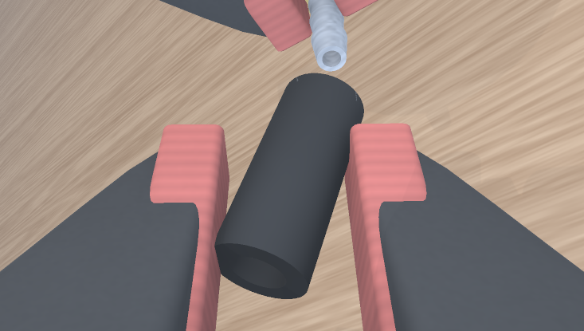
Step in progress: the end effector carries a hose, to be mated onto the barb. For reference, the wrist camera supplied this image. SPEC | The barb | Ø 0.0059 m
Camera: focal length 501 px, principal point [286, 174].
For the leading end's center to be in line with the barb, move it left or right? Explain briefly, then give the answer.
Leading end at [323, 104], barb at [331, 58]
Gap along the axis ≈ 14.0 mm
Pushed straight on, it lands at [318, 45]
Its miss has a component of 11.9 px left
Scale that way ≈ 6.59 px/mm
Offset = 11.9 / 6.59 = 1.8 mm
So: Right
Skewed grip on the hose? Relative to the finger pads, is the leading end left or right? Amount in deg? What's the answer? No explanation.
Right, 19°
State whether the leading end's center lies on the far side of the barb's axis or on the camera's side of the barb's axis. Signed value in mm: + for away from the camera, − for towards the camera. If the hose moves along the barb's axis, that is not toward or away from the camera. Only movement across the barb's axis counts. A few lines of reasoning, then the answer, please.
Leading end at [323, 104], barb at [331, 58]
Gap along the axis ≈ 14.0 mm
Pushed straight on, it lands at [318, 45]
Its miss has a component of 15.0 px towards the camera
Scale that way ≈ 5.63 px/mm
Offset = 15.0 / 5.63 = 2.7 mm
So: -2.7
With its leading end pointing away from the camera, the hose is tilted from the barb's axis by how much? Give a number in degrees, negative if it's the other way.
-4
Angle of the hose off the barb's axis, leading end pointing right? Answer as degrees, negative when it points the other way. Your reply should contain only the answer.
19
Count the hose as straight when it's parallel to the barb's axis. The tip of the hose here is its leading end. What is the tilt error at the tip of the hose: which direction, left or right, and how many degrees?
Right, 19°
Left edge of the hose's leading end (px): [285, 99]
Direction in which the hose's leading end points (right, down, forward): [0.31, -0.76, 0.57]
